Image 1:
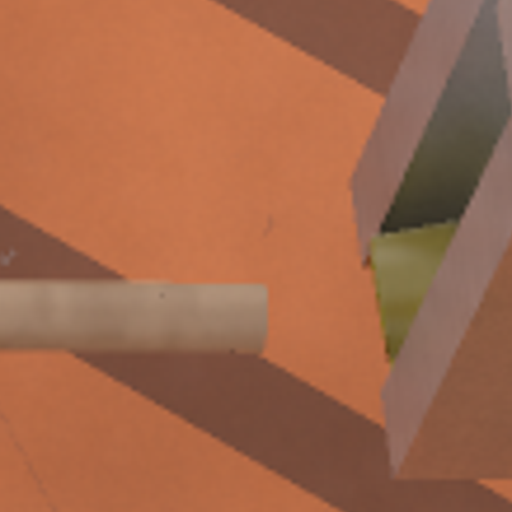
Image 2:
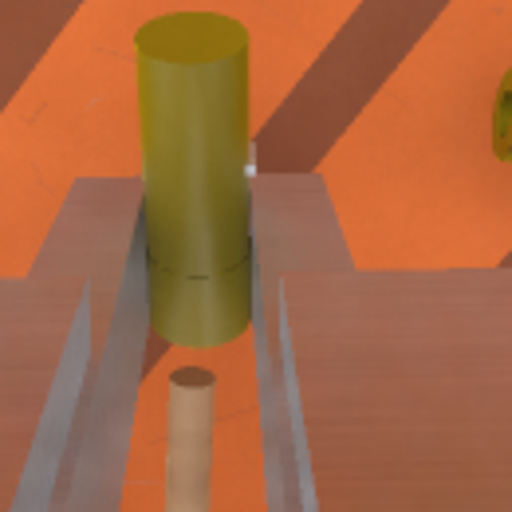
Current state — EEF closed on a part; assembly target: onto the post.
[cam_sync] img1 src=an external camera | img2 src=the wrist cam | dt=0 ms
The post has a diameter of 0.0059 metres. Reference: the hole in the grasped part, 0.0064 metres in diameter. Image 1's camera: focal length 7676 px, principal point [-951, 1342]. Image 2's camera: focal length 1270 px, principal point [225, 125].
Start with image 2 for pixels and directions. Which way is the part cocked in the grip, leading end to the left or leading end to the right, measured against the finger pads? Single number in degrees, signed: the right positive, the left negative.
0
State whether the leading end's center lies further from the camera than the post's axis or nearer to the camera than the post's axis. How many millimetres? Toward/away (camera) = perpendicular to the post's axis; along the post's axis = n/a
Nearer, 2.6 mm
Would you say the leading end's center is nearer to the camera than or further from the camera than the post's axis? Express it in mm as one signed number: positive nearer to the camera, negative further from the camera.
2.6
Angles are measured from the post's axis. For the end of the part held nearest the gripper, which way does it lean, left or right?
left
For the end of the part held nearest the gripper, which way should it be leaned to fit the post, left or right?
right
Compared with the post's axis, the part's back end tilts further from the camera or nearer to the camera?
Nearer
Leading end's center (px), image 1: [381, 310]
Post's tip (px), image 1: [262, 318]
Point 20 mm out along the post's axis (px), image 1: [496, 320]
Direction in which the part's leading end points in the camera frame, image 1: [-0.96, 0.16, 0.23]
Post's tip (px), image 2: [192, 377]
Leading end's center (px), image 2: [201, 315]
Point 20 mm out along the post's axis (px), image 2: [198, 229]
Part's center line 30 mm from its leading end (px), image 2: [193, 105]
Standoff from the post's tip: 9.7 mm
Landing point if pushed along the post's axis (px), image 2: [198, 386]
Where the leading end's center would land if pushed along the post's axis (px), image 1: [267, 309]
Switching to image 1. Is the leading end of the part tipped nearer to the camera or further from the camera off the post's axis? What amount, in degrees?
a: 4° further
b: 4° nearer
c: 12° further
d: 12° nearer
c
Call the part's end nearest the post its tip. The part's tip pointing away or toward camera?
away
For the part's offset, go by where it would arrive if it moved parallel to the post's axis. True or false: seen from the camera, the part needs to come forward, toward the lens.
False
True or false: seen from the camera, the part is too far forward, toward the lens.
True
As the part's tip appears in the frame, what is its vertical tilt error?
Tip tilted down
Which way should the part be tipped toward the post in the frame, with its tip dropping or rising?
rising
